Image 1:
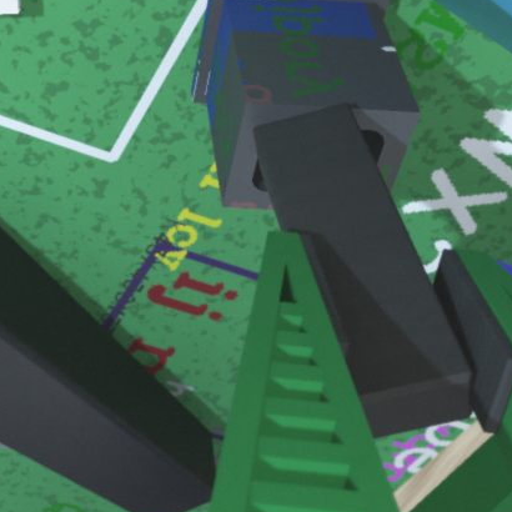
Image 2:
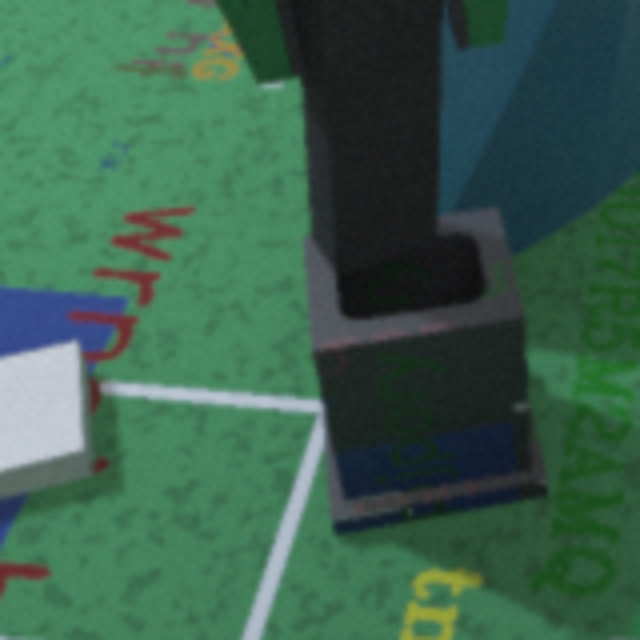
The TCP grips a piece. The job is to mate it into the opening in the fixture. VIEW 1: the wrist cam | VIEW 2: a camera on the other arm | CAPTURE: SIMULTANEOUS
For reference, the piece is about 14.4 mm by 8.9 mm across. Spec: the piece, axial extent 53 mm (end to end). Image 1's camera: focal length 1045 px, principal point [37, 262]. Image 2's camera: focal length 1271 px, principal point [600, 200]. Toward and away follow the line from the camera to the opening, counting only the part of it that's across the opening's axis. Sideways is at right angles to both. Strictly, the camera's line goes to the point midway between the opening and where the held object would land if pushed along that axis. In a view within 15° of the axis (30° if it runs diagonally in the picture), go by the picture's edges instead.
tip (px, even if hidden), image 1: [302, 134]
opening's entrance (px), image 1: [317, 161]
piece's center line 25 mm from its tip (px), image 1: [346, 247]
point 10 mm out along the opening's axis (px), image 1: [328, 203]
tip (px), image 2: [374, 242]
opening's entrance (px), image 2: [410, 275]
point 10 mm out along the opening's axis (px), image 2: [402, 218]
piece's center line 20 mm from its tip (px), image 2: [372, 122]
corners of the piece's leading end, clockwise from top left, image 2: [316, 240], [407, 211], [432, 245], [340, 276]
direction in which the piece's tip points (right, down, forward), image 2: [-0.10, 0.75, 0.66]
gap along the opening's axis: 1.0 mm
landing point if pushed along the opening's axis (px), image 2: [375, 248]
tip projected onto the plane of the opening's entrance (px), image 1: [301, 130]
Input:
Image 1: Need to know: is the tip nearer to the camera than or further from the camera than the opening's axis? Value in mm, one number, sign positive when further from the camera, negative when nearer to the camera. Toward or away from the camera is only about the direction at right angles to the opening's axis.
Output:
-7.0
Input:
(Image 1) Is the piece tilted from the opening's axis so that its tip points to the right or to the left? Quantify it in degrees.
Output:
5° left
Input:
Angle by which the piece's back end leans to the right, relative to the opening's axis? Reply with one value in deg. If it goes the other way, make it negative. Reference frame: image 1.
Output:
5
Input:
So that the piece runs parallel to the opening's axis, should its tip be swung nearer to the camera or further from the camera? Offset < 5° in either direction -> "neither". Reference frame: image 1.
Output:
neither
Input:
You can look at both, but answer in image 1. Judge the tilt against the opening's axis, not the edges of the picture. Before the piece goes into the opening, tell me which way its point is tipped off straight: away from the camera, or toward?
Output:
Toward
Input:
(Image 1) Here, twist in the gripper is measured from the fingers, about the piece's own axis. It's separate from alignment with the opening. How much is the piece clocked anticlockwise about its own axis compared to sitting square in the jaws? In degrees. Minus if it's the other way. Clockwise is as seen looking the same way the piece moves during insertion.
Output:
19
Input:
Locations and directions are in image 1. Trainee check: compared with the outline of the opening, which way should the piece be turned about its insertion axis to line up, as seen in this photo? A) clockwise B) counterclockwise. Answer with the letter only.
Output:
A
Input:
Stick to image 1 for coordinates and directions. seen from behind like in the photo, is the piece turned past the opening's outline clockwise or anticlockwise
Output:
anticlockwise
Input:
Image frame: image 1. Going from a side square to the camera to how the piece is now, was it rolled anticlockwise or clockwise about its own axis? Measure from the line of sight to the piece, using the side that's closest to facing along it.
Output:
clockwise
